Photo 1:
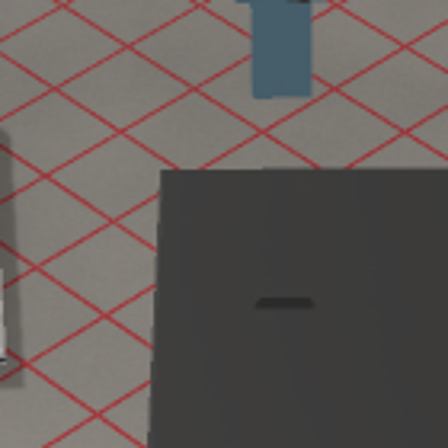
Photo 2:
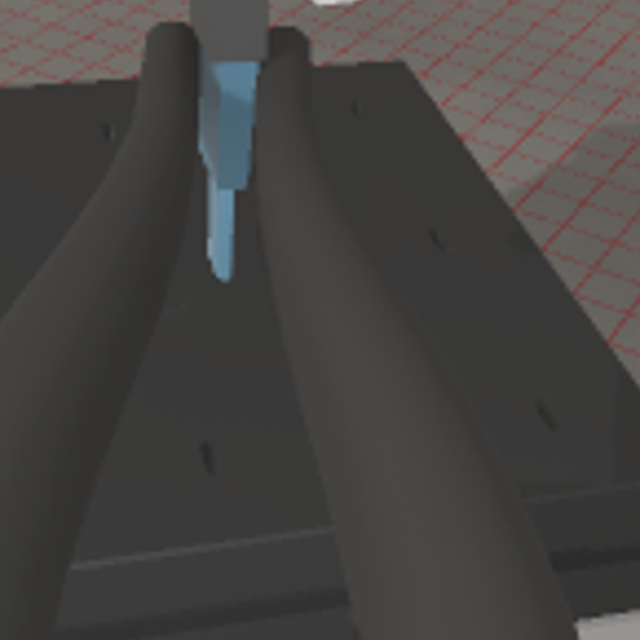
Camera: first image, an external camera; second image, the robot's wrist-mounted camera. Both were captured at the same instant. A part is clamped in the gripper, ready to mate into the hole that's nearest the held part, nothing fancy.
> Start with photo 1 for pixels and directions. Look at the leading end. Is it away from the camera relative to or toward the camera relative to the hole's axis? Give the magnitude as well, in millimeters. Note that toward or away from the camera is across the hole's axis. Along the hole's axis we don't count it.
0.0 mm
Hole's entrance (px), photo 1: (285, 303)
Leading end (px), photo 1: (282, 94)
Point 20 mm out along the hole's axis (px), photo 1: (283, 130)
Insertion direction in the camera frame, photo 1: [0.04, 0.69, 0.72]
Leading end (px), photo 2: (218, 265)
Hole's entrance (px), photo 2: (210, 458)
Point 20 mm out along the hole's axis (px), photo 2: (217, 299)
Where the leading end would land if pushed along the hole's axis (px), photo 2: (210, 459)
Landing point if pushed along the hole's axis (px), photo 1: (284, 303)
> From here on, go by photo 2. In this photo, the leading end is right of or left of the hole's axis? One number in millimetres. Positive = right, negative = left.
0.0
